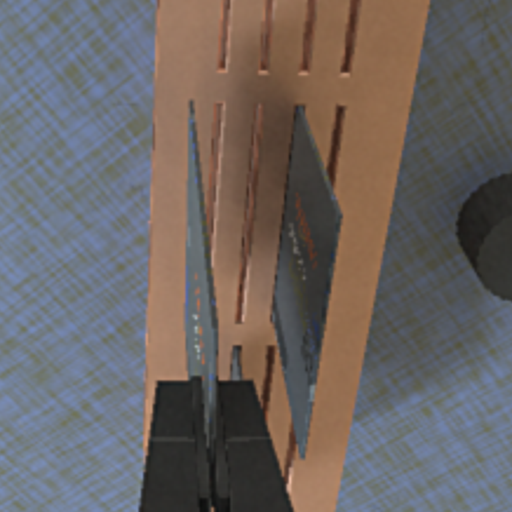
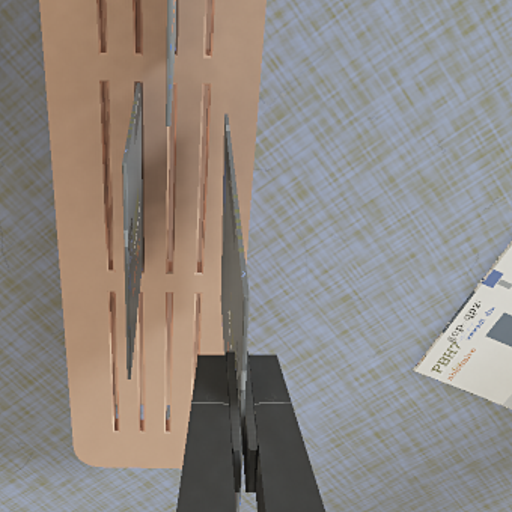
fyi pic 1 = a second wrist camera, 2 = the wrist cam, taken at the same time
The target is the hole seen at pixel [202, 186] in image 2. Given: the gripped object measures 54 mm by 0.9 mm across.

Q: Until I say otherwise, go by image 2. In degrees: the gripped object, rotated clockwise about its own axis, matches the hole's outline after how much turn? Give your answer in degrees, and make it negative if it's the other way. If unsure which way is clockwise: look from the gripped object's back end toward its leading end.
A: 1.9
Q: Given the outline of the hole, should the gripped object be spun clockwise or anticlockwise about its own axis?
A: clockwise
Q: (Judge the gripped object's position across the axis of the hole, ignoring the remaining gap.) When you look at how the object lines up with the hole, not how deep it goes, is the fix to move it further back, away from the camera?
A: No
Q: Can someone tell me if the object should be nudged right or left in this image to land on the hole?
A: It should be nudged left.
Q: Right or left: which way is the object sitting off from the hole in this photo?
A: right
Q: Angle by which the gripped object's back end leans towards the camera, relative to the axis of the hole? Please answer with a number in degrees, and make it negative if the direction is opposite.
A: 0.0
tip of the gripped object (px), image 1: (188, 219)
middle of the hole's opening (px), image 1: (211, 220)
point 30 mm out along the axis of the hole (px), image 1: (219, 286)
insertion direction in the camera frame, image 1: [0.00, -0.57, 0.82]
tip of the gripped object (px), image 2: (224, 213)
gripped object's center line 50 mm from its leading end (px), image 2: (232, 315)
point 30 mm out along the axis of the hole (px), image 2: (204, 237)
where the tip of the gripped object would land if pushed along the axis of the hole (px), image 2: (223, 200)
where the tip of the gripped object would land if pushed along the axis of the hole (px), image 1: (187, 203)
